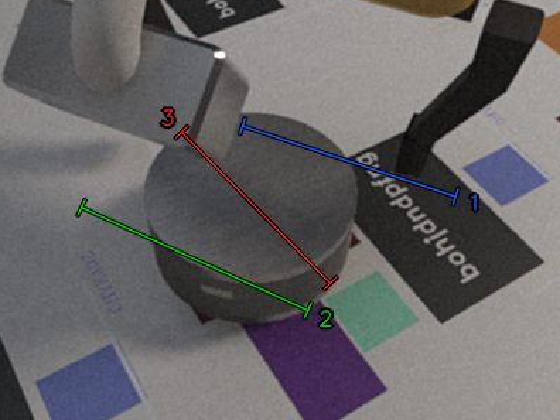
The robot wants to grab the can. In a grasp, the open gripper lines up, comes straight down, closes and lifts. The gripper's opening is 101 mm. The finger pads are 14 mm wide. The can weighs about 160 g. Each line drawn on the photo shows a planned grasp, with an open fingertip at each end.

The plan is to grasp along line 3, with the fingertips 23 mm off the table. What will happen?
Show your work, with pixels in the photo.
Open fingertips: (181, 132) and (330, 283)
Way in: clear.
The fingers overlap it by 12 mm from their tips.
Width at the pads: 84 mm
Once gripped, the pads press on it head-on.
Weight: about 160 g
Center of mass: (251, 213), 1 mm horizontally from the middle of where it's gripped
The pads can hold that.
Answer: It's held firmly, and lifts cleanly.
